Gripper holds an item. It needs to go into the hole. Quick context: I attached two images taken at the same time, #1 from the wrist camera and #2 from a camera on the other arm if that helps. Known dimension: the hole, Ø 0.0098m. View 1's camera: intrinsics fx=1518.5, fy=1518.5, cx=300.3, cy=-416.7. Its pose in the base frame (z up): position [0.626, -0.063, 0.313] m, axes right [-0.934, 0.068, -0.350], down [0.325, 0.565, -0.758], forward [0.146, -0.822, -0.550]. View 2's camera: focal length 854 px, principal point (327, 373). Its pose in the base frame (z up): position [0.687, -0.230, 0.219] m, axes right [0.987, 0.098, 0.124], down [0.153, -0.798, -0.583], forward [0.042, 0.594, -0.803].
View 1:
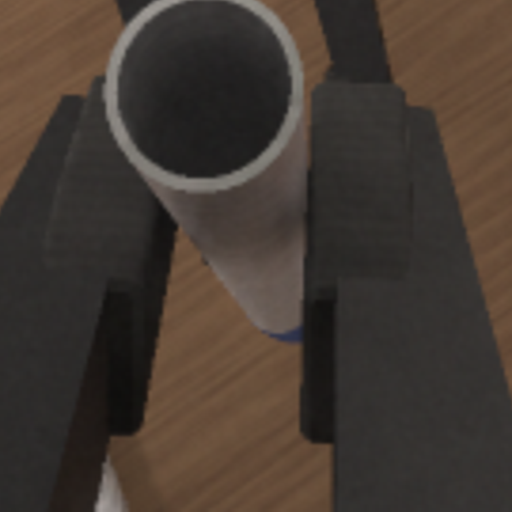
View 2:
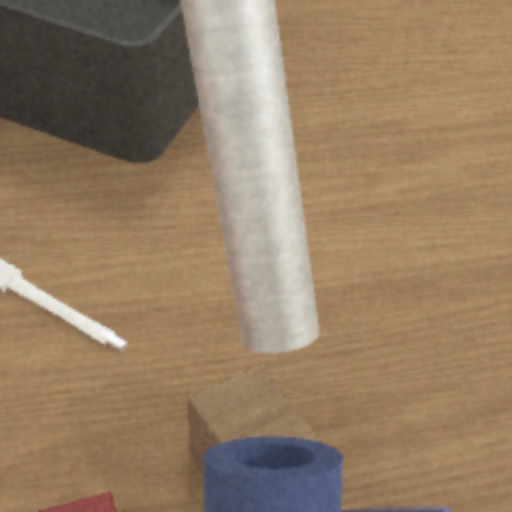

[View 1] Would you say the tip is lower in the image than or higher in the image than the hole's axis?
Higher
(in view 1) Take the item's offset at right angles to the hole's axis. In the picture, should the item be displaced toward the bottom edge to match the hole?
Yes
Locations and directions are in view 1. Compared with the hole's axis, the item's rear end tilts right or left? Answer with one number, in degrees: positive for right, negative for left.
4
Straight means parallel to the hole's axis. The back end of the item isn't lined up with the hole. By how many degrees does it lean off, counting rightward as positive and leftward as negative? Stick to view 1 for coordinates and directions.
+4°
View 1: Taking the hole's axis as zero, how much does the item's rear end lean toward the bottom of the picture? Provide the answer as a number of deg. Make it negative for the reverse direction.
-15
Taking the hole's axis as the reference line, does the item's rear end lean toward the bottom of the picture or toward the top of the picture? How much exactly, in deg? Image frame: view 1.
Up, 15°
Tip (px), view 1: (277, 293)
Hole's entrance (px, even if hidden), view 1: (296, 276)
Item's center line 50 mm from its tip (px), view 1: (265, 258)
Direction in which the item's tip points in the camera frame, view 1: [0.01, 0.48, 0.88]
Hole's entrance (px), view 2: (273, 455)
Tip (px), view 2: (280, 336)
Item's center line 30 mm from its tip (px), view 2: (237, 59)
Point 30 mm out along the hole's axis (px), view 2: (277, 197)
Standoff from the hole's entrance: 14.5 mm
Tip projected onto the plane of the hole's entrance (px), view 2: (278, 458)
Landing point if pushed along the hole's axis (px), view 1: (289, 269)
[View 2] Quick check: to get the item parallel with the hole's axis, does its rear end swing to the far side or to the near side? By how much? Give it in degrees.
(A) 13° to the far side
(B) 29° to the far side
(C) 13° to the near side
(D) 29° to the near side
A
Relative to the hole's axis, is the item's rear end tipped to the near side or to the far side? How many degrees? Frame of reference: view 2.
Near side, 13°
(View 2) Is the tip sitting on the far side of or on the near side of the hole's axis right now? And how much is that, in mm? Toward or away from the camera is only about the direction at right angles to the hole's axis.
Near side, 1.1 mm
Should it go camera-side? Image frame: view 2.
No.
